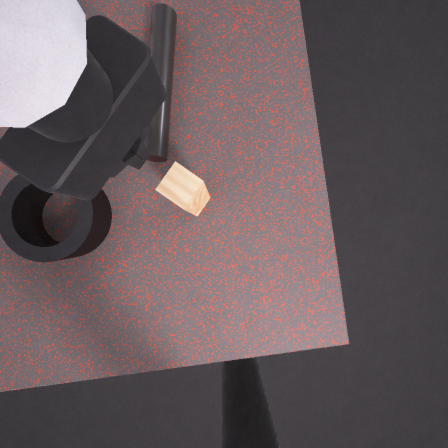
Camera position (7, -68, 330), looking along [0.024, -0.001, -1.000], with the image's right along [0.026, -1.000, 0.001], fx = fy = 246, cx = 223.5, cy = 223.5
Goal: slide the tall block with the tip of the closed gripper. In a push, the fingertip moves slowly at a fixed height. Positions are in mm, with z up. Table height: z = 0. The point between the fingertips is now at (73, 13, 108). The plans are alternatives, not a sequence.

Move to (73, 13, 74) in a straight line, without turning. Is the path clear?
Yes.

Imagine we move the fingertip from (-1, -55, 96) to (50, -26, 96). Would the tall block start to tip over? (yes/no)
yes
